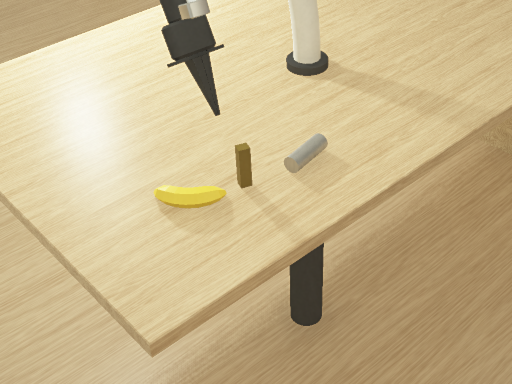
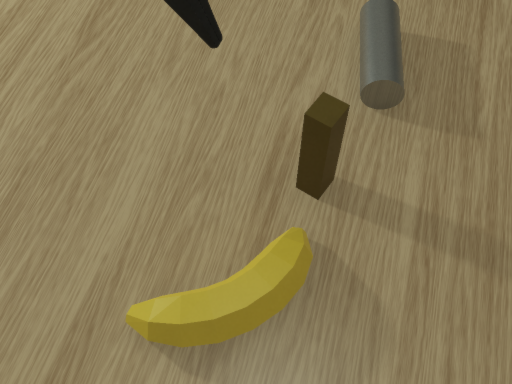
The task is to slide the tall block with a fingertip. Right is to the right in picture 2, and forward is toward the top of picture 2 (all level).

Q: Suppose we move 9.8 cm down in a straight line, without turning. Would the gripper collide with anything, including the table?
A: No.
